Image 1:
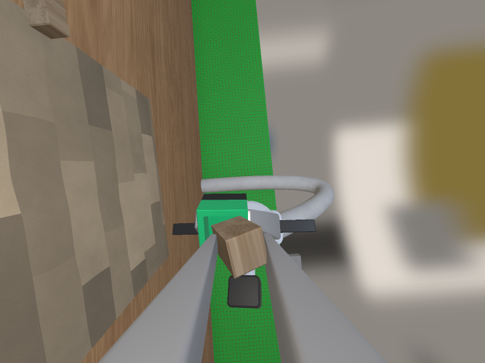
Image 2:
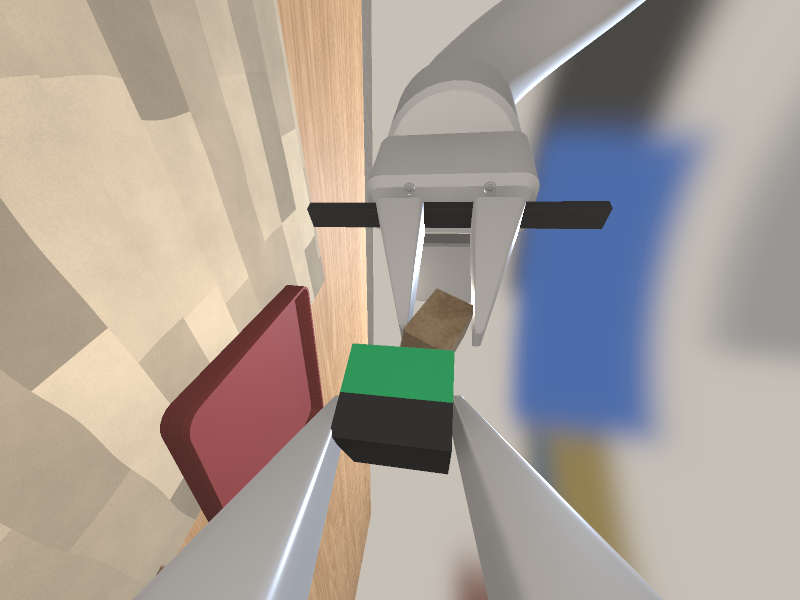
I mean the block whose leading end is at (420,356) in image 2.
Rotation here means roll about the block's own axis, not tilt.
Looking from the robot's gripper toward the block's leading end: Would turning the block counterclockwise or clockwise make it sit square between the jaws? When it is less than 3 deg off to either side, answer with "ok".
Clockwise
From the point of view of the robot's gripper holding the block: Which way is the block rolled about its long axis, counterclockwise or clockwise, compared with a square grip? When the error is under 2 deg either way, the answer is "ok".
Counterclockwise
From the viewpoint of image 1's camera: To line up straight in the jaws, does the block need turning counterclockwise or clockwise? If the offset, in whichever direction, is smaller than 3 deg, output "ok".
Clockwise
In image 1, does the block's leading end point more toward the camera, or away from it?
Away
